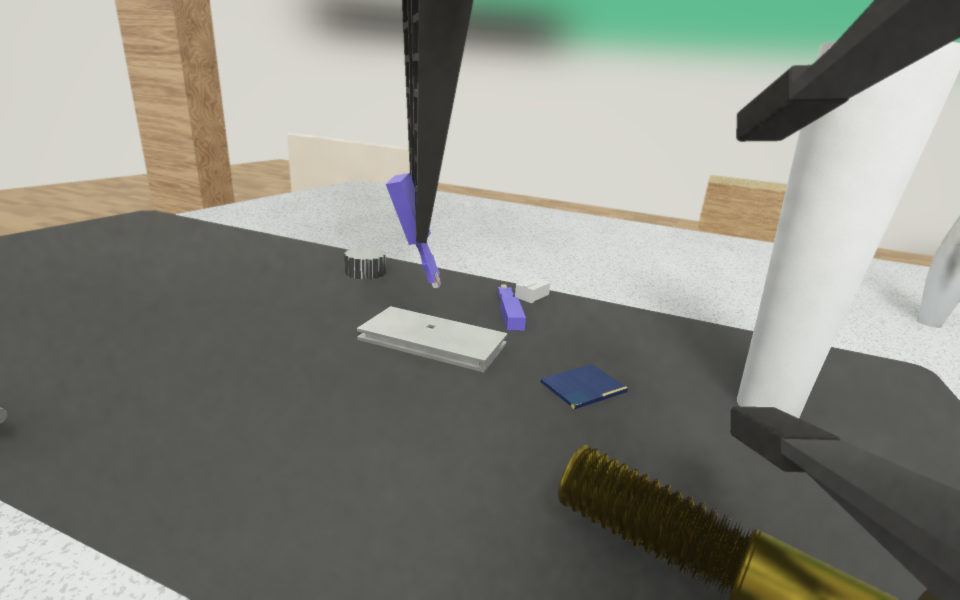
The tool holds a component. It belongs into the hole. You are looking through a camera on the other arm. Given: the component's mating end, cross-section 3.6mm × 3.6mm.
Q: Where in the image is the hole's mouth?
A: [430, 326]

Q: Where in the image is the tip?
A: [437, 286]

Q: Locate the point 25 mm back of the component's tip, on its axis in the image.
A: [421, 242]

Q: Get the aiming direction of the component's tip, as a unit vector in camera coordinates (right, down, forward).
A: [0.26, 0.81, 0.53]

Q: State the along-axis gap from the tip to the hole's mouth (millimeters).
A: 23 mm

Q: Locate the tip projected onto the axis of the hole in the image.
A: [432, 284]

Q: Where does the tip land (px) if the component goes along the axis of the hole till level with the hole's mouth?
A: [435, 327]

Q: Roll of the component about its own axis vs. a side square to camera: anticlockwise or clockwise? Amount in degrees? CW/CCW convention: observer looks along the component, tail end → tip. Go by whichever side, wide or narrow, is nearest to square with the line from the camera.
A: Can't tell exactly from this view: somewhere between 72° clockwise and 7° clockwise. I'd look again from closer, or from another side.

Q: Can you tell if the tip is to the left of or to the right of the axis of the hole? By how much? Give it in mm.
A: Right, 3 mm

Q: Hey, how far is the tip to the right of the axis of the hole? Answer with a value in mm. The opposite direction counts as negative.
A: 3

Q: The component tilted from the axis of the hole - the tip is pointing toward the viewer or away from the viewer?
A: Away

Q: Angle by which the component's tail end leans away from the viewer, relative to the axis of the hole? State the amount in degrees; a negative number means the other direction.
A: -9

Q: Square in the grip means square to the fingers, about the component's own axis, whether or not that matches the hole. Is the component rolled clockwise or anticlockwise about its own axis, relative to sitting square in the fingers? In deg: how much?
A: Can't tell exactly from this view: probably between 57° clockwise and 7° anticlockwise. I'd look again from closer, or from another side.

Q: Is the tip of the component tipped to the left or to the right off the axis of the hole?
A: Right

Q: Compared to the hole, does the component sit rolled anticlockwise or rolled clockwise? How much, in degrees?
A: Can't tell exactly from this view: probably between 37° clockwise and 28° anticlockwise. I'd look again from closer, or from another side.
